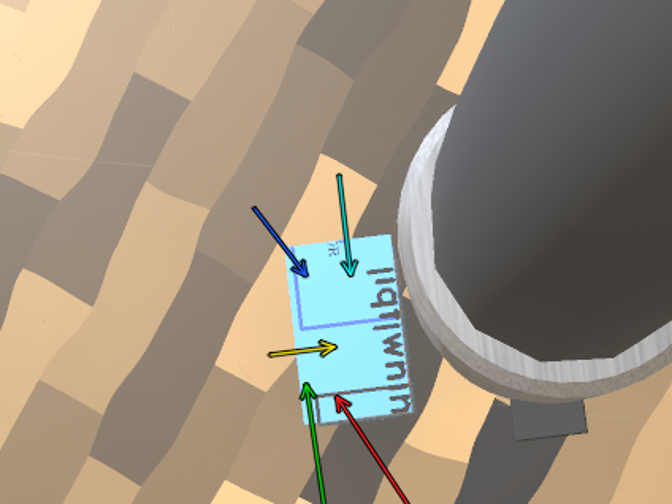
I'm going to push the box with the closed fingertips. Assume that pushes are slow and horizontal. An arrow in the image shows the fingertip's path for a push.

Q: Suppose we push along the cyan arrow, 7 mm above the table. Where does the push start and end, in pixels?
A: From (339, 175) to (350, 275)

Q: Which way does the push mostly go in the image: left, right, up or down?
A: down

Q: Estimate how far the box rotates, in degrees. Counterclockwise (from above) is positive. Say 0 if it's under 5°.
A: 0
